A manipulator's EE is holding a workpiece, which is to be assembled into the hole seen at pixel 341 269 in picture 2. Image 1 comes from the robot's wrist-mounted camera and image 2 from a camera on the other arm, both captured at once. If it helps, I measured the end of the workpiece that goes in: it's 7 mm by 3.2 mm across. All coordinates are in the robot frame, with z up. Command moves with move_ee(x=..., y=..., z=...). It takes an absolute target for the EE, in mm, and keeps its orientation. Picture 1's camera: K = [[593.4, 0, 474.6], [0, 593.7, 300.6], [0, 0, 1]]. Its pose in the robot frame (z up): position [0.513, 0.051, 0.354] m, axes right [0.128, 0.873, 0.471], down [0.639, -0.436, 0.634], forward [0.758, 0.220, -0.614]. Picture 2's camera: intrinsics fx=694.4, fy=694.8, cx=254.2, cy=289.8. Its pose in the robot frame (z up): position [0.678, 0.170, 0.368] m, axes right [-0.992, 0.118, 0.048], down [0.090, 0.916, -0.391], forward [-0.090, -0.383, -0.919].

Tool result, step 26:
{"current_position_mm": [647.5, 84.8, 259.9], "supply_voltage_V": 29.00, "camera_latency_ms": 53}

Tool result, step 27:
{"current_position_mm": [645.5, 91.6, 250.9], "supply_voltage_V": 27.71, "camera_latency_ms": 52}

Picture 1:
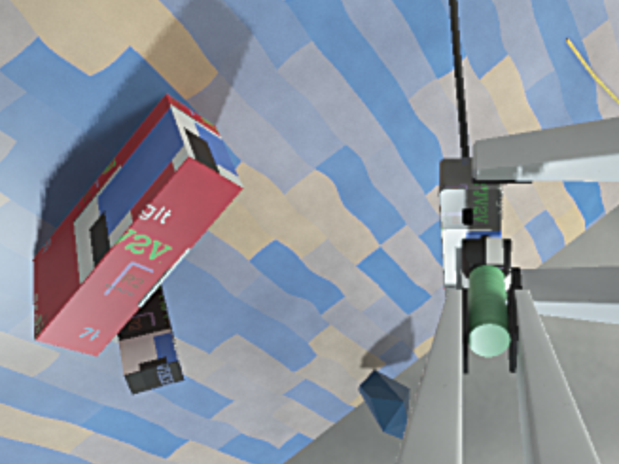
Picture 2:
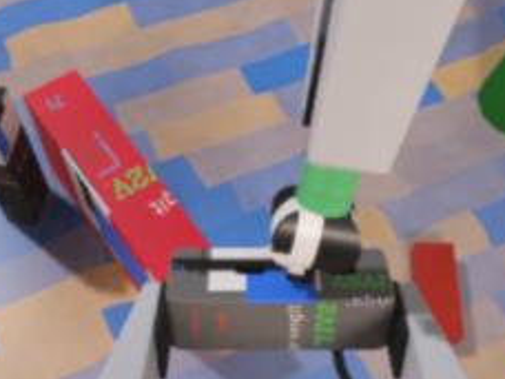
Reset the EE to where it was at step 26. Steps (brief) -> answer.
Now at [645.5, 91.6, 250.9]
Move by [2.0, -6.8, 9.0]
x: 645.5 + 2.0 = 647.5
y: 91.6 - 6.8 = 84.8
z: 250.9 + 9.0 = 259.9
Final answer: move_ee(x=647.5, y=84.8, z=259.9)

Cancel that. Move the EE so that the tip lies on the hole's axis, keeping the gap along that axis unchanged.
move_ee(x=634.4, y=87.8, z=248.9)
